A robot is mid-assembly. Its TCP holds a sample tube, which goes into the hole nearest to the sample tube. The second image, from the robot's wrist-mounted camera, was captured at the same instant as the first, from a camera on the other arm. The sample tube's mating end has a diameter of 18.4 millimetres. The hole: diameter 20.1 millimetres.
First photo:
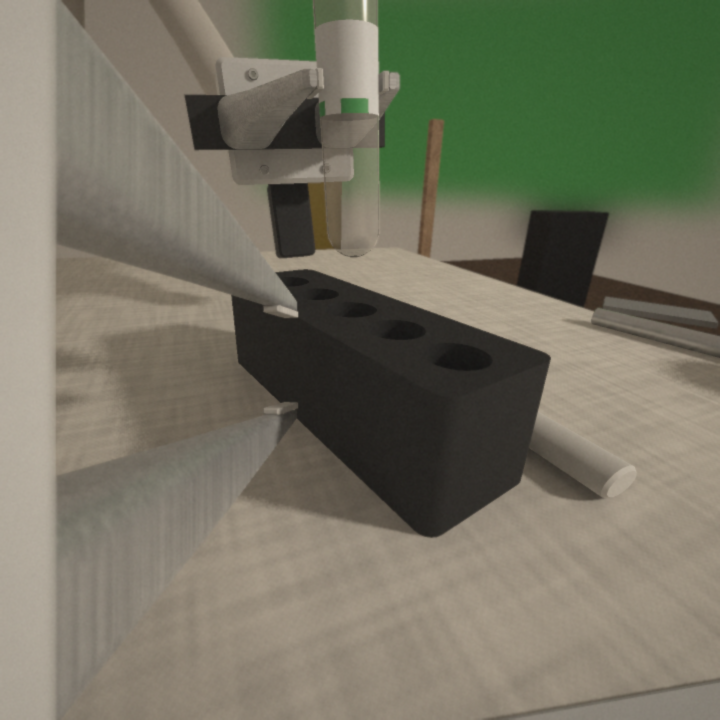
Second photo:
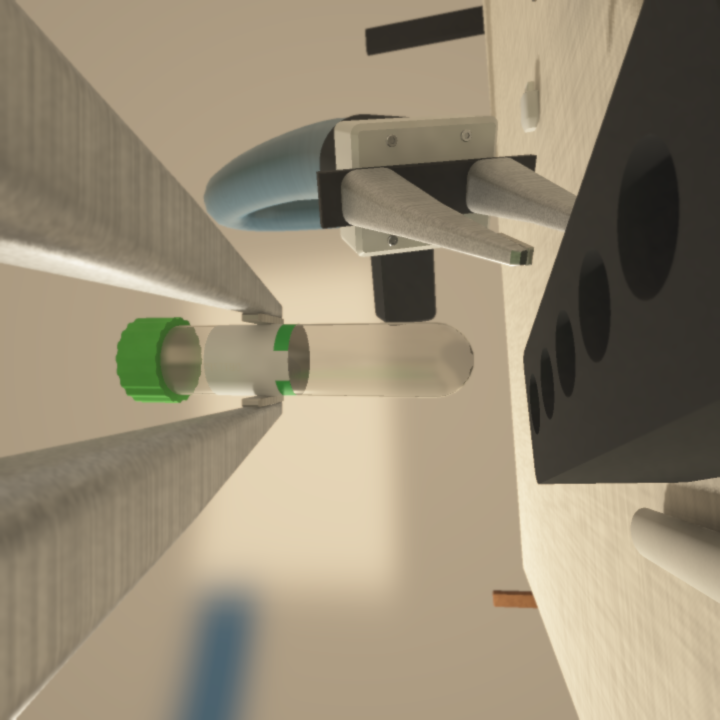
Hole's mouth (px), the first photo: (351, 309)
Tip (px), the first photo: (354, 256)
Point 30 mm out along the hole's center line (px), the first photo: (352, 227)
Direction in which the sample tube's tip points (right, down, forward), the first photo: [0.03, 0.91, 0.42]
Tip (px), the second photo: (473, 359)
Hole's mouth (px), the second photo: (564, 353)
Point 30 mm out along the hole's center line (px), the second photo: (431, 361)
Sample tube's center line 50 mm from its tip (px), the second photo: (274, 359)
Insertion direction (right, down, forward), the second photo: [0.98, -0.06, -0.19]
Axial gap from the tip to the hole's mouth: 20 mm
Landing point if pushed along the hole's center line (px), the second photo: (563, 354)
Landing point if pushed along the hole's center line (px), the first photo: (353, 310)
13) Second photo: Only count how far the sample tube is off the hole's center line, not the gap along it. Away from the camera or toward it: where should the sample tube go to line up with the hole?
Toward it
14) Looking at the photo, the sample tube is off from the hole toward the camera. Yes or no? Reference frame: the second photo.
No
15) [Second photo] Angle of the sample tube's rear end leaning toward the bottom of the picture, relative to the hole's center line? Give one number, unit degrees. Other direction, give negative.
-4
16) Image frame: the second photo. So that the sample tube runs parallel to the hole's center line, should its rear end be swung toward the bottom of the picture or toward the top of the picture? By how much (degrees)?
Down, 4°
